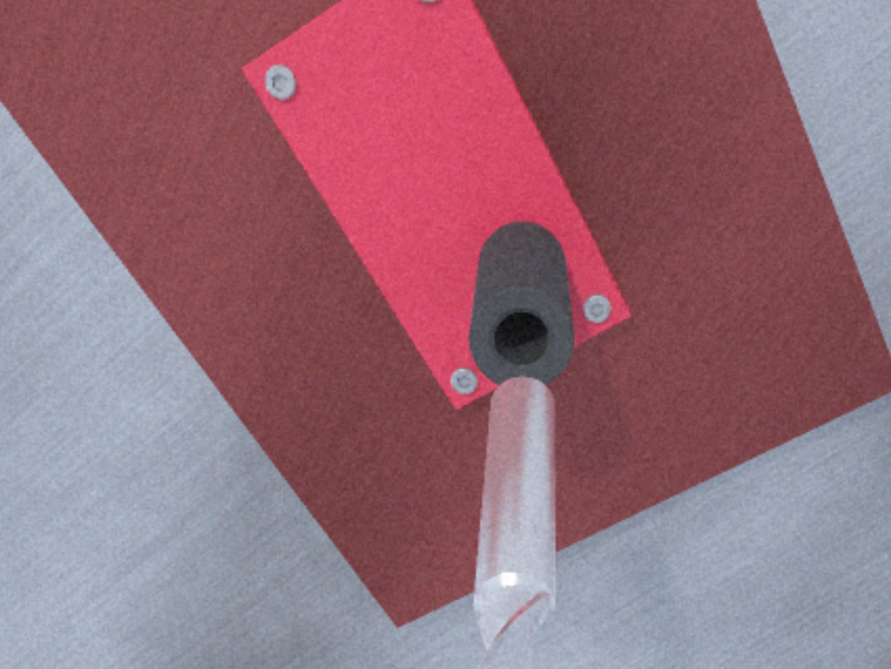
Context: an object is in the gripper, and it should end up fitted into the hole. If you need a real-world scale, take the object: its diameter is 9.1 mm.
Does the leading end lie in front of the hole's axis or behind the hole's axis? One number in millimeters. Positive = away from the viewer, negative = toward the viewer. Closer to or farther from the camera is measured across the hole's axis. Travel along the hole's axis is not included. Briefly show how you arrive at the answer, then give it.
Leading end at (522, 402), hole at (521, 340)
Gap along the axis ≈ 37.8 mm
Pushed straight in, it lands at (523, 317)
Its miss has a component of 23.0 px toward the viewer
Scale that way ≈ 5.7 px/mm
Offset = 23.0 / 5.7 = 4.0 mm
=> -4.0
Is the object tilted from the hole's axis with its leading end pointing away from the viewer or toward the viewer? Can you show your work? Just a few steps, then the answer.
Leading end at (522, 402)
50 mm back along its center line: (513, 635)
If it were straight, that would be at (522, 589)
The difference has a component of 47.8 px away from the viewer
At about 7.96 px/mm, that's 47.8 / 7.96 = 6.0 mm
Its tail end leans asin(6.0 / 50) = 7° that way, so its leading end points toward the viewer
=> toward
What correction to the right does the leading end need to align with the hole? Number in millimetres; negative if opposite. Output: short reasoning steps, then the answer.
Leading end at (522, 402), hole at (521, 340)
Gap along the axis ≈ 37.8 mm
Pushed straight in, it lands at (523, 317)
Its miss has a component of 1.4 px to the right
Scale that way ≈ 5.79 px/mm
Offset = 1.4 / 5.79 = 0.2 mm
=> -0.2
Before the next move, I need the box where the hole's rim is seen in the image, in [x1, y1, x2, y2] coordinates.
[494, 313, 548, 367]
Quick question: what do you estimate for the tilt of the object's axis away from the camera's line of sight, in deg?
29
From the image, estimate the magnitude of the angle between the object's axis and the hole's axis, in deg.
7
